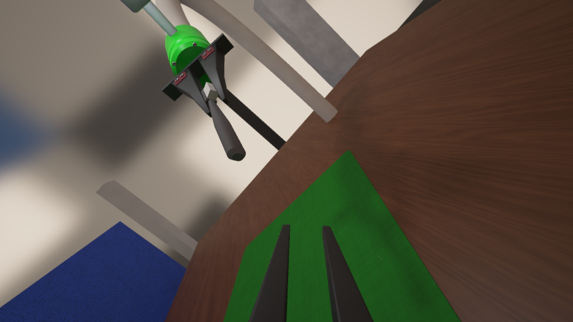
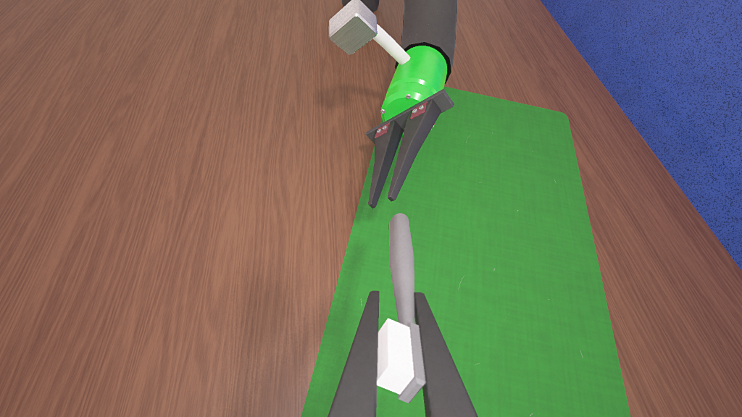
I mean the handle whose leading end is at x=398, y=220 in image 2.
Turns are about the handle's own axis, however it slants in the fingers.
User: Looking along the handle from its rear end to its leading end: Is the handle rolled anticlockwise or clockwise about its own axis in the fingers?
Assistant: Clockwise

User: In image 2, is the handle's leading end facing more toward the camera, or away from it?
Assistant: Away

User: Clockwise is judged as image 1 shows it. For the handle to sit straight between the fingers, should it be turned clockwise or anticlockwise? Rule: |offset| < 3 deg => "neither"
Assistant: Clockwise
